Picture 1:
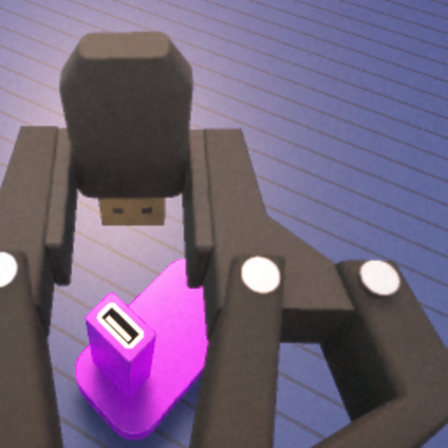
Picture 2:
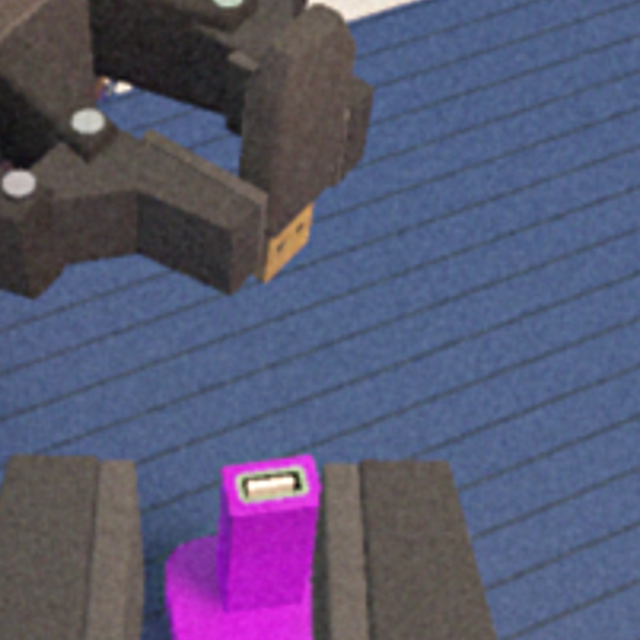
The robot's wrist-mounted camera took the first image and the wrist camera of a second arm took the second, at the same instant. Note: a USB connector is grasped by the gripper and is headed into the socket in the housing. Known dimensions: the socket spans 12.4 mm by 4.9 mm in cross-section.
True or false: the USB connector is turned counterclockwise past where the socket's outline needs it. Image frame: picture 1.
True

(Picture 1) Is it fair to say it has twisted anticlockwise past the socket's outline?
Yes

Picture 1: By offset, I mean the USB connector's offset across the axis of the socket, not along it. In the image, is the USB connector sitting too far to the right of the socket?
Yes

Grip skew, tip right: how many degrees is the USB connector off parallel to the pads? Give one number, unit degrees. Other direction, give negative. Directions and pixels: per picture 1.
2

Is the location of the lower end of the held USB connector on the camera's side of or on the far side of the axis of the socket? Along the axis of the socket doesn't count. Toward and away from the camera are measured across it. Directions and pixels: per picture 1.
camera's side

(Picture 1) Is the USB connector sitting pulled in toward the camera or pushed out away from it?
Pulled in toward the camera, 2.9 mm.

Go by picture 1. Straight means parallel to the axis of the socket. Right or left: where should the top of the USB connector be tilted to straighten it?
right

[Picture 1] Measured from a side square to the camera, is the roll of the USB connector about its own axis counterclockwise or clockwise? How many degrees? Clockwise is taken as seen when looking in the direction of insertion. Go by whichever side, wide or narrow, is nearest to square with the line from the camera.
clockwise, 3°

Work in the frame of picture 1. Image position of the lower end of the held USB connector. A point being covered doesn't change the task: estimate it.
(133,215)

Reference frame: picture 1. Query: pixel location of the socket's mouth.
(120,325)

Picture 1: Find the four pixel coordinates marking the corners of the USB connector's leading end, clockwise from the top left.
(102,206), (164,205), (164,226), (101,226)

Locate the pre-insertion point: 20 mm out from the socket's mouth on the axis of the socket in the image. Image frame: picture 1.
(119,301)

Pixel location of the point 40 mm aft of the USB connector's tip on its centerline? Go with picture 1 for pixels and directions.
(125,61)

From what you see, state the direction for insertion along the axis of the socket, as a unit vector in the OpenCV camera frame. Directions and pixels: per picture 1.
[0.01, 0.58, 0.81]

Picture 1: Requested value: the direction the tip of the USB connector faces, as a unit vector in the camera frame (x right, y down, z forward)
[0.05, 0.59, 0.80]

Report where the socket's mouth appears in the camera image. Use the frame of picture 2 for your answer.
(272,484)

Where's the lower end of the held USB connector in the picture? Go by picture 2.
(275,255)

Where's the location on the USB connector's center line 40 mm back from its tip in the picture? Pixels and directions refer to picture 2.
(305,47)

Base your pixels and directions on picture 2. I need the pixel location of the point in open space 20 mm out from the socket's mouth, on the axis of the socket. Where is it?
(278,431)

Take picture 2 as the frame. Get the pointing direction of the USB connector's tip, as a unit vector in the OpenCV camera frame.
[-0.05, 0.50, 0.87]

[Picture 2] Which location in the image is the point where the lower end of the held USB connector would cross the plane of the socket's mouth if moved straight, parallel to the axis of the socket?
(252,487)

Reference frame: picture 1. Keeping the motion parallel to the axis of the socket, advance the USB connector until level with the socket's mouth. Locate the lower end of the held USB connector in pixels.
(130,334)
